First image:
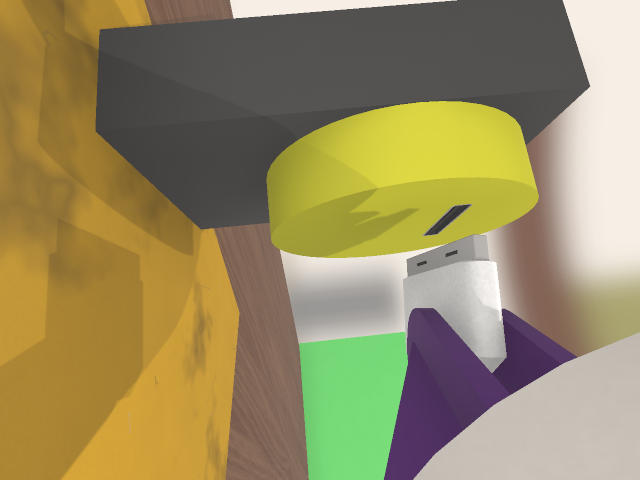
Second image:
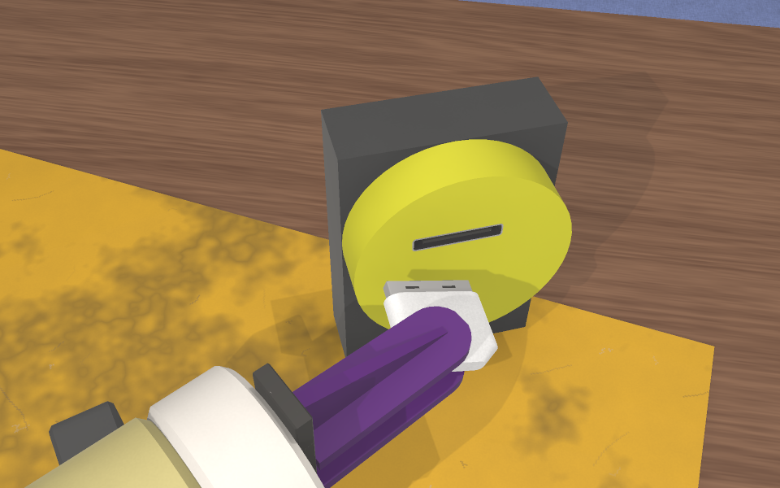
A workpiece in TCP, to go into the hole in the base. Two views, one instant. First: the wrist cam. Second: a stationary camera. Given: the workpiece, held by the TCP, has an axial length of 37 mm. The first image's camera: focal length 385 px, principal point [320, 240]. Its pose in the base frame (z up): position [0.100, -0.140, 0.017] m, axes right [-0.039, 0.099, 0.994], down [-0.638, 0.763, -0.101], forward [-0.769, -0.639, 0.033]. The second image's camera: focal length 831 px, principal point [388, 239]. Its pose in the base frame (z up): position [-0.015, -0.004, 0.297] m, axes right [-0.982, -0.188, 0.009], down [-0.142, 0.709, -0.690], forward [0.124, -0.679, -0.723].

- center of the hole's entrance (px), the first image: [444, 221]
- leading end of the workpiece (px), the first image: [441, 248]
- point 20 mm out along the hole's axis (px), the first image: [455, 277]
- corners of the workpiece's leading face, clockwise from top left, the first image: [405, 259], [473, 233], [487, 235], [417, 260]
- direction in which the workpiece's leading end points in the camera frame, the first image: [0.00, -0.97, 0.25]
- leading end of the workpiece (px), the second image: [426, 283]
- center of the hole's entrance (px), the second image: [458, 237]
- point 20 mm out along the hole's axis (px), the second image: [474, 275]
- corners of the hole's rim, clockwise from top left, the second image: [414, 240], [502, 224], [500, 234], [413, 250]
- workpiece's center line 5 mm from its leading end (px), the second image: [429, 294]
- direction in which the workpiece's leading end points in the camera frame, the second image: [-0.25, -0.77, 0.58]
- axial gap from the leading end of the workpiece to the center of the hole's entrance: 12.6 mm
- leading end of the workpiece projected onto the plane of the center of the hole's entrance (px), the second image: [417, 259]
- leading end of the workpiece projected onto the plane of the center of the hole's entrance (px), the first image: [434, 209]

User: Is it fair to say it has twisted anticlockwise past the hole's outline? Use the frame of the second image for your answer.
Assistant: No

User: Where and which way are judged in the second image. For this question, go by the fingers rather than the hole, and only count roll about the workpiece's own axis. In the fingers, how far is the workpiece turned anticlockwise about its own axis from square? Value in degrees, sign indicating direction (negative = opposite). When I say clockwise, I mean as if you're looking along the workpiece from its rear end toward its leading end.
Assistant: -17

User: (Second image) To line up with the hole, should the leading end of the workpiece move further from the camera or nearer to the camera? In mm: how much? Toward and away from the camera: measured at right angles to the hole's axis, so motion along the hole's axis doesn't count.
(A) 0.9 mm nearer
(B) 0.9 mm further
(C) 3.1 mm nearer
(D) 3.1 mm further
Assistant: C

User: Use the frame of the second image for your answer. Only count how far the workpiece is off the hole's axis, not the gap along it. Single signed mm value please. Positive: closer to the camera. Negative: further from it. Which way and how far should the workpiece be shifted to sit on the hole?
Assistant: 3.1

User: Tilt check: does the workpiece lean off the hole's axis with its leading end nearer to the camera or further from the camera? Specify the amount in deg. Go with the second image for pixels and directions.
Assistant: nearer, 6 degrees

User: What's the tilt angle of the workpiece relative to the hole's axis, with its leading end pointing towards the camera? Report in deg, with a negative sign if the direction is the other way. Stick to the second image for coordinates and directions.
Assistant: 6
